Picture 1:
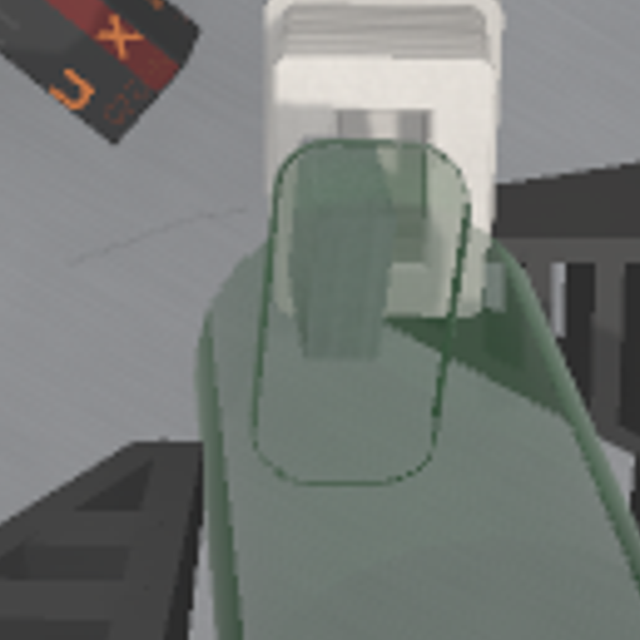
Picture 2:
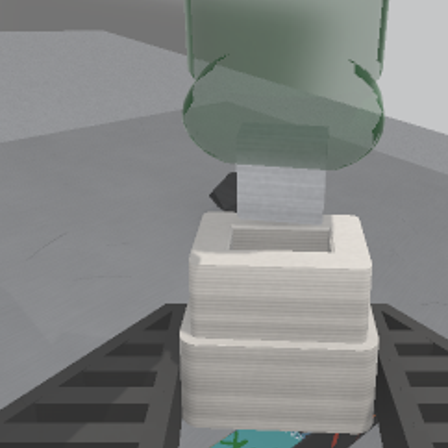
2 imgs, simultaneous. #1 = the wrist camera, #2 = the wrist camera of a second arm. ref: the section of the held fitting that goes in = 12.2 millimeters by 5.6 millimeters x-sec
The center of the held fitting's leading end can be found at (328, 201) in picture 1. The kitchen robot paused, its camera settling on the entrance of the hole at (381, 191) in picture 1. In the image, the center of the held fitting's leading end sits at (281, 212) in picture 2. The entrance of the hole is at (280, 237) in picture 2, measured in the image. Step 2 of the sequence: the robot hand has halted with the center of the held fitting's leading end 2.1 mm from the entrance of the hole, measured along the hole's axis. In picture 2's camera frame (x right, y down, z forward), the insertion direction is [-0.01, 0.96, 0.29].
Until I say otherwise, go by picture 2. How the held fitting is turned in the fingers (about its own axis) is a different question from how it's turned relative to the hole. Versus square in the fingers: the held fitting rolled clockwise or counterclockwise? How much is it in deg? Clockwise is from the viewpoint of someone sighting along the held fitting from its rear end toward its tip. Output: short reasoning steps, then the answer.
Across its tip, its midline runs from (242, 209) to (321, 215)
Square in the fingers, that would run from (242, 211) to (321, 213)
So it's rolled about 6° clockwise
Answer: 6° clockwise
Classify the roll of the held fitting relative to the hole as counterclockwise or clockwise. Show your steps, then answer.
Across its tip, its midline runs from (242, 209) to (321, 215)
Matched to the hole, that would run from (242, 211) to (321, 213)
So it's rolled about 6° clockwise
Answer: clockwise
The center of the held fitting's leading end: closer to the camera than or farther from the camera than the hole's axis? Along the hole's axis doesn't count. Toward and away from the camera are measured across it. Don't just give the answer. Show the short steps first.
Picture 2: tip at (281, 212), hole at (280, 237)
Picture 1: tip at (328, 201), hole at (381, 191)
Let g be the gap along the axis, d the offset away from picture 2's camera, and s the offset to the right in picture 2
s ≈ 0.1 mm
In picture 2 it looks 3.7 mm out along the axis: 0.9 g + 0.43 d = 3.7
In picture 1 it looks -4.3 mm across the axis (right is positive): -1.0 d + 0.02 s = -4.3
Solving: g = 2.1 mm, d = 4.3 mm
Answer: farther
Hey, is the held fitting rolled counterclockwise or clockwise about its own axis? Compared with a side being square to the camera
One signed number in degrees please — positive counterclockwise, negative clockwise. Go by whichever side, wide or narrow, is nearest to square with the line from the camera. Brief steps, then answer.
Across its tip, its midline runs from (242, 209) to (321, 215)
Square to the camera, that would run from (242, 211) to (321, 213)
So it's rolled about 6° clockwise
Answer: -6
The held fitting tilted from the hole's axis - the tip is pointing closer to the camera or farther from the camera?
farther
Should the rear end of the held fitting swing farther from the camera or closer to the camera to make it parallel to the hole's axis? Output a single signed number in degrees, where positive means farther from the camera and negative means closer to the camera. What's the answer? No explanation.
9
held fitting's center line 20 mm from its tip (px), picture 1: (364, 345)
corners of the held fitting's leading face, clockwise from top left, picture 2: (245, 200), (322, 205), (320, 225), (239, 218)
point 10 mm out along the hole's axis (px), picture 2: (281, 170)
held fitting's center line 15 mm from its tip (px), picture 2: (283, 118)
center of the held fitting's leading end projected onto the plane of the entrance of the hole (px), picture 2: (281, 225)
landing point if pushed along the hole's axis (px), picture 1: (328, 189)
